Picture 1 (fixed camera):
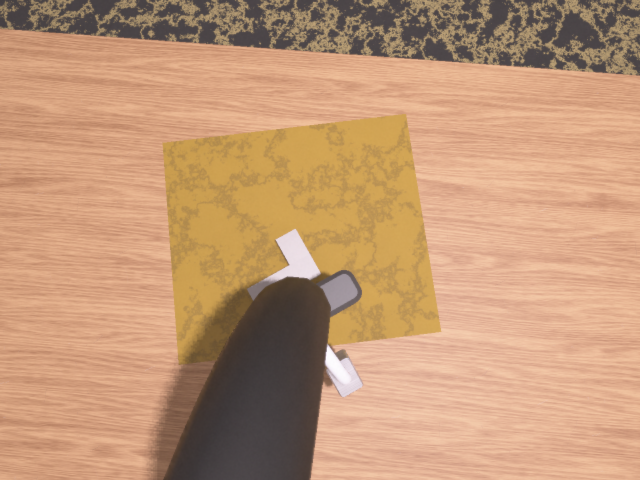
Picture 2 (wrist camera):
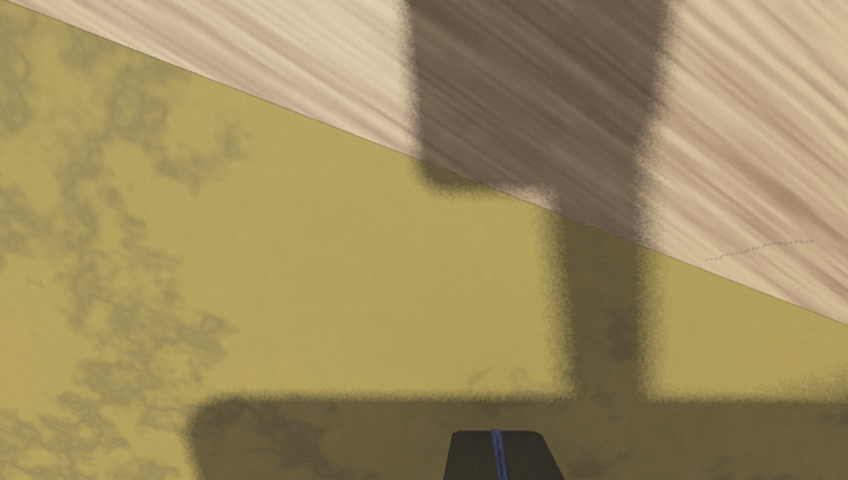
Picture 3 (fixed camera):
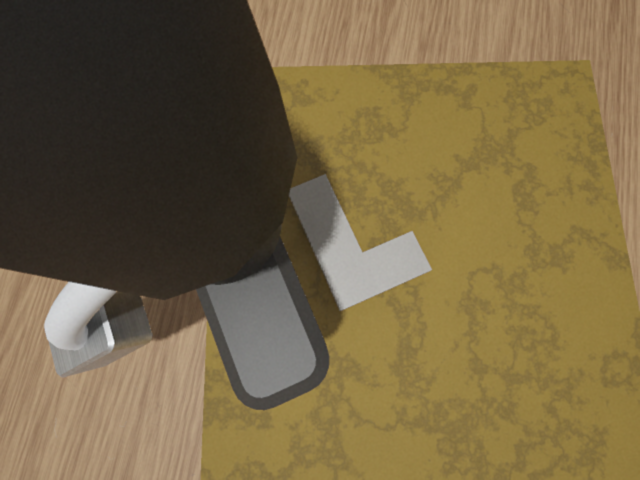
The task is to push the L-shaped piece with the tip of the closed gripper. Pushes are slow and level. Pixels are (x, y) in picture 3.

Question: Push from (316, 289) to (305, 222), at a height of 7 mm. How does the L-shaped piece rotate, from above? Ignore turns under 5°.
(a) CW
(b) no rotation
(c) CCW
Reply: a
